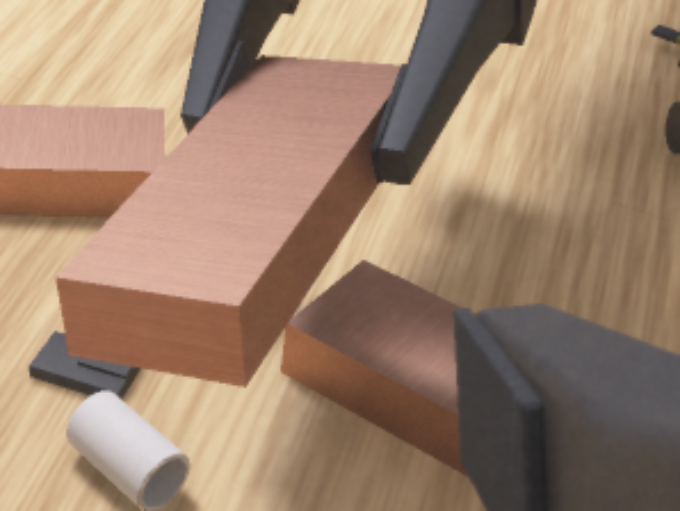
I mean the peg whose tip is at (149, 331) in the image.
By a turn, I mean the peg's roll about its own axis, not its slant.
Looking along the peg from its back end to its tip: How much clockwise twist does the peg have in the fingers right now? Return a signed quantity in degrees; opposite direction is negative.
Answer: +4.3
